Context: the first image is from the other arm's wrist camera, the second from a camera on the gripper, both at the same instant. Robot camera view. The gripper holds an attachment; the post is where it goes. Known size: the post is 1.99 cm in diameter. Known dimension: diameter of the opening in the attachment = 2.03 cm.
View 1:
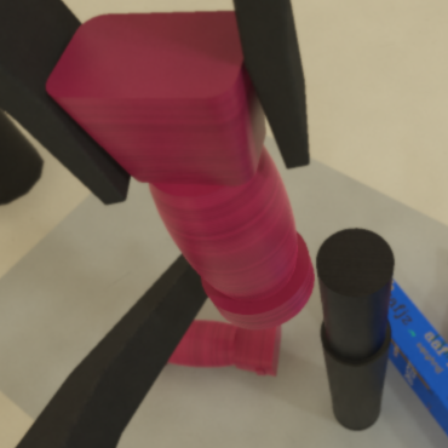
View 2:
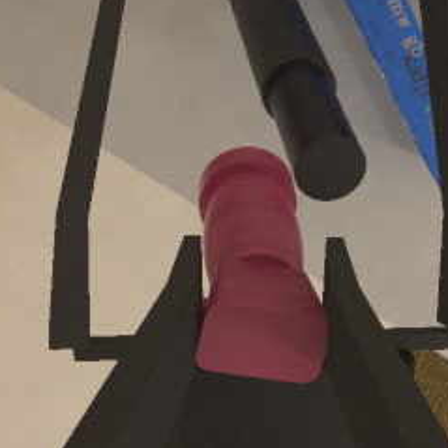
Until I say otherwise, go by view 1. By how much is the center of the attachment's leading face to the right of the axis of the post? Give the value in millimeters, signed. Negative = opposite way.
-23.4
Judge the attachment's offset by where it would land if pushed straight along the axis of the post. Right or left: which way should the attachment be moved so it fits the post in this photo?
right
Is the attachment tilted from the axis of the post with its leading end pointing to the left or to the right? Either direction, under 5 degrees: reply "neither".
neither
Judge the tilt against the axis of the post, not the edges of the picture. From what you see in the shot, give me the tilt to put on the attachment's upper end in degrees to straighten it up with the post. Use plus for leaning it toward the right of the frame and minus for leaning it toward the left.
4.0°
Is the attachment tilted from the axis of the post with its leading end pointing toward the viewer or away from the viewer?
Toward
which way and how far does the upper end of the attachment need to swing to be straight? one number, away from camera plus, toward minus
-2.4°
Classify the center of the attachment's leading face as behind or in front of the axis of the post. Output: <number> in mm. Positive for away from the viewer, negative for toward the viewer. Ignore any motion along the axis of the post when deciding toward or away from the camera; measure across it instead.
-1.9
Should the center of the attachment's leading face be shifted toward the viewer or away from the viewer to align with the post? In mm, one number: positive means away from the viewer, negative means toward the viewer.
+1.9
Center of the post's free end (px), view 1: (355, 261)
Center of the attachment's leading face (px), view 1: (263, 281)
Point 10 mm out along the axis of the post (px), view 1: (354, 240)
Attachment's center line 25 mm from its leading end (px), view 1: (235, 225)
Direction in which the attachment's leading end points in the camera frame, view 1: [0.12, 0.52, 0.85]
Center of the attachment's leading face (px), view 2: (246, 189)
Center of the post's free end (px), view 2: (330, 169)
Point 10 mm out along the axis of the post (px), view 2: (337, 188)
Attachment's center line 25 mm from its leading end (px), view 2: (251, 238)
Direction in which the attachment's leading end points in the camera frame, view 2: [-0.06, -0.58, 0.81]
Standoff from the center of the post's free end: 1.1 mm
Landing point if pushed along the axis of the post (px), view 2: (245, 187)
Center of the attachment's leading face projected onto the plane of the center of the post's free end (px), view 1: (264, 283)
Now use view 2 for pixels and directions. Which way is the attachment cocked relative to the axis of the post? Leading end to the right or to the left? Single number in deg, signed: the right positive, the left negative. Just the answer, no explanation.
+3.4
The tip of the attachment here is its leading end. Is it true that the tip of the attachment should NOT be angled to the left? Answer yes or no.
no
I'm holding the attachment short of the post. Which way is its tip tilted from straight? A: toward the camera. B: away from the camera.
B
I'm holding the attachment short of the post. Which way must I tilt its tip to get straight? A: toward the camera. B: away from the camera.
A
